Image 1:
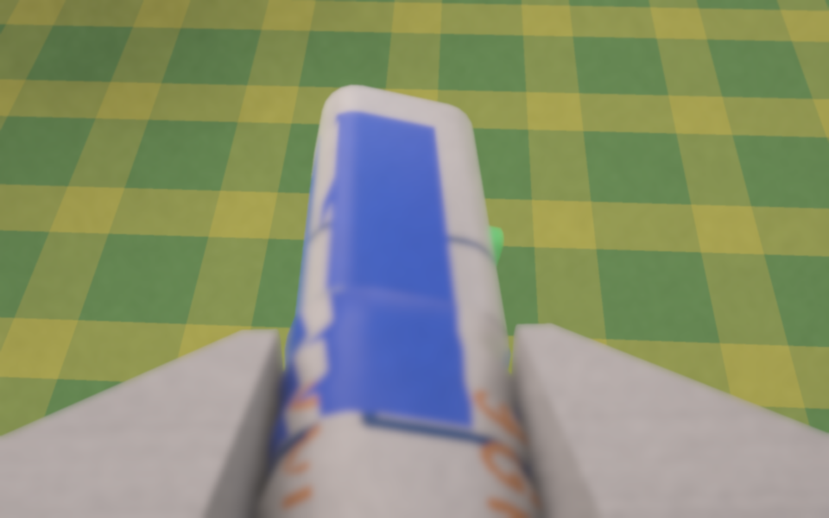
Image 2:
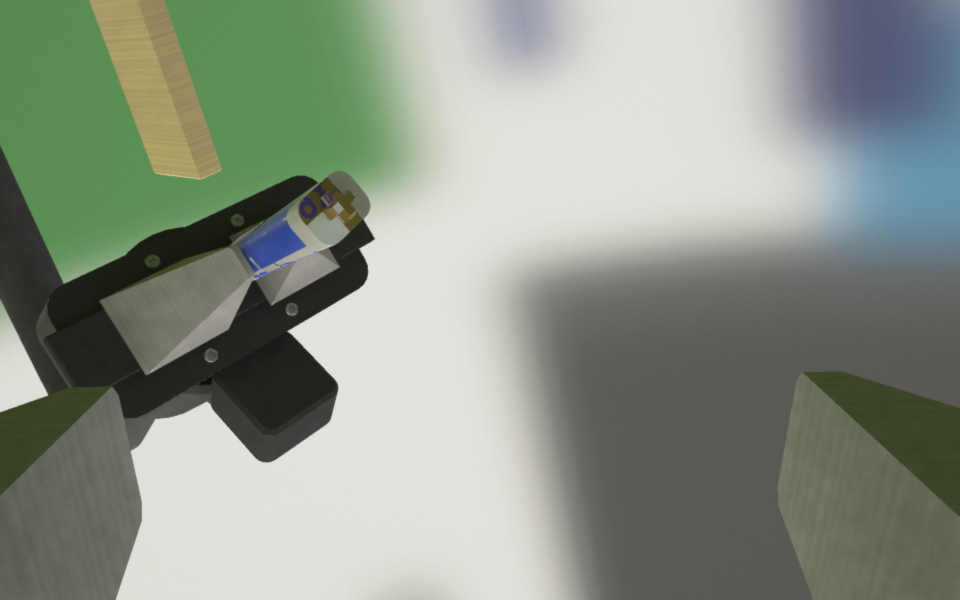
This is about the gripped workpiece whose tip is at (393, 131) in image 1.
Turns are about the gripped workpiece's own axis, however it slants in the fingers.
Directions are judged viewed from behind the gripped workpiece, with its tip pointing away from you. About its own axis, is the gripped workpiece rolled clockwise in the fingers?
yes
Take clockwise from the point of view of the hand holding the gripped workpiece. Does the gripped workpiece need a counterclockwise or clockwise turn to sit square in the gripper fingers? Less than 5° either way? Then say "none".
counterclockwise
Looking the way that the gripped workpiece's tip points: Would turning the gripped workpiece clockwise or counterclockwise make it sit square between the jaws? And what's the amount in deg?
13° counterclockwise
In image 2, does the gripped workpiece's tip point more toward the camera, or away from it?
toward
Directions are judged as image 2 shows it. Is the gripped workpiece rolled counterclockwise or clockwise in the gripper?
counterclockwise
